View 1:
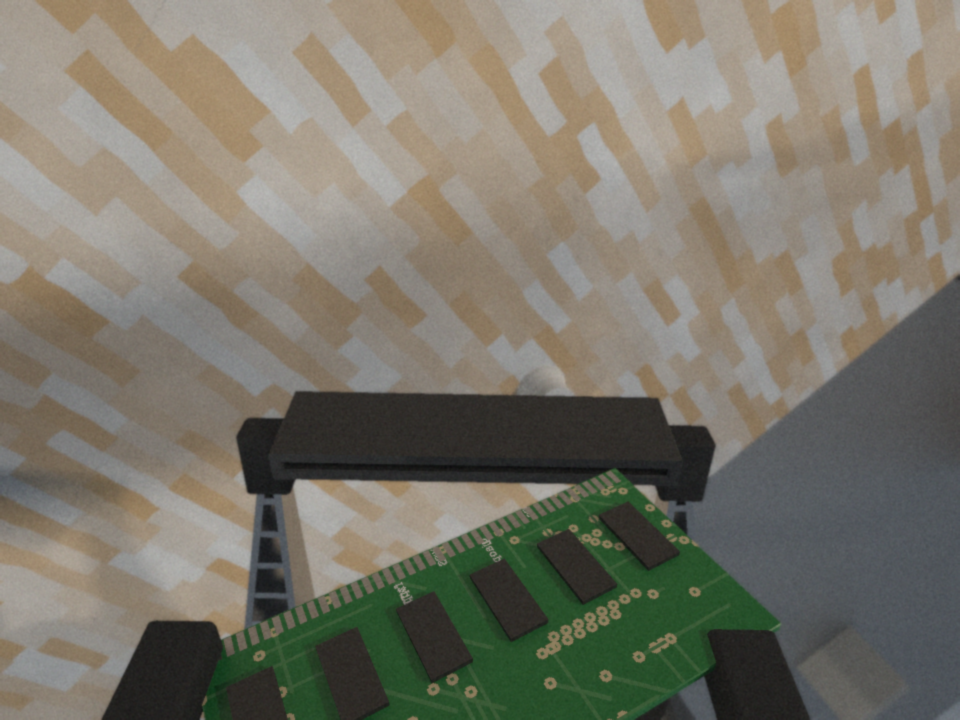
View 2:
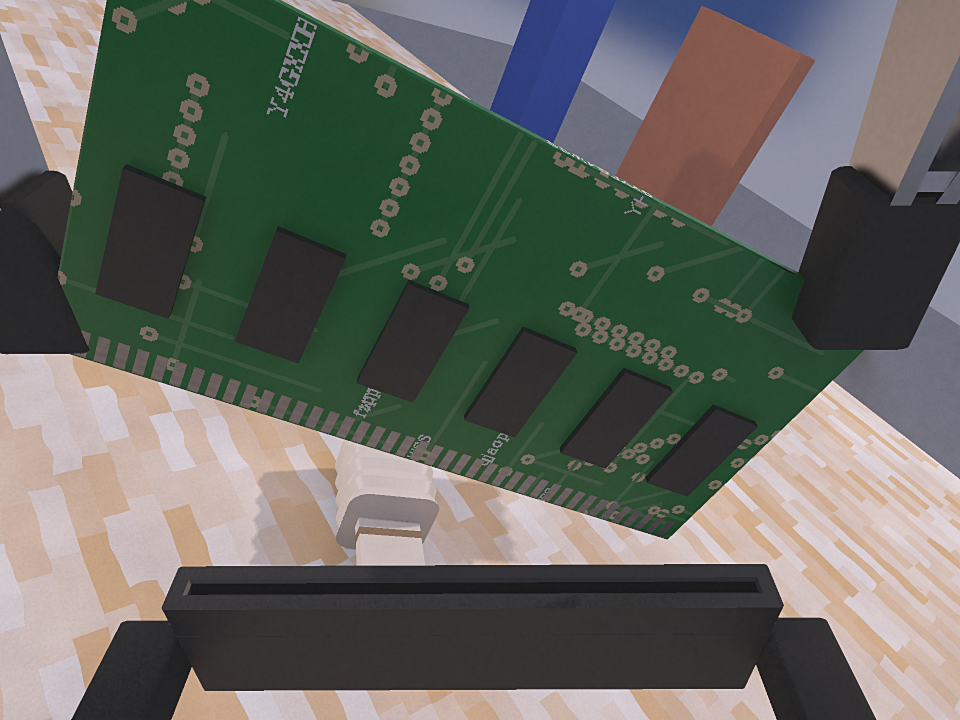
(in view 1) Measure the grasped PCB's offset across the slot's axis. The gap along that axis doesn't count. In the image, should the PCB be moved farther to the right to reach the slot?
Yes
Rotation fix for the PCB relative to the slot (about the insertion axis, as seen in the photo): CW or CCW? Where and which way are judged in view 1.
CW
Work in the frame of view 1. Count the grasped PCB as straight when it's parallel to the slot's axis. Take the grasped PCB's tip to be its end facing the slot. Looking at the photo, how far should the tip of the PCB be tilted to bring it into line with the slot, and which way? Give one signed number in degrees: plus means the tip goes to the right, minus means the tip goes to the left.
28°
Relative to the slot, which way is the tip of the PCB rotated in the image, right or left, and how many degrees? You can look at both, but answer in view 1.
Left, 28 degrees
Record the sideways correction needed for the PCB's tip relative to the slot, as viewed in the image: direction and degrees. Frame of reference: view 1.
Right, 28°
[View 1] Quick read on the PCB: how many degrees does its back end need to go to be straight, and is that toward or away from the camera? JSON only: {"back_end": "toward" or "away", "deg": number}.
{"back_end": "away", "deg": 3}
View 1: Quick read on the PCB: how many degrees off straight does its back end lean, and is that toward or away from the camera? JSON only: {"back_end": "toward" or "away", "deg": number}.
{"back_end": "toward", "deg": 3}
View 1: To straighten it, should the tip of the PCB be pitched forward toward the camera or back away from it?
The tip should be pitched forward toward the camera.
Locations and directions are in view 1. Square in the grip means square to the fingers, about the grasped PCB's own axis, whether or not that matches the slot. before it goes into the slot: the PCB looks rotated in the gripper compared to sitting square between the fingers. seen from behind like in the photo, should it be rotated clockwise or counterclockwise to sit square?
clockwise
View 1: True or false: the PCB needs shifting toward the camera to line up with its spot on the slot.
False
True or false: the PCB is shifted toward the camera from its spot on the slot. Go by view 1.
True
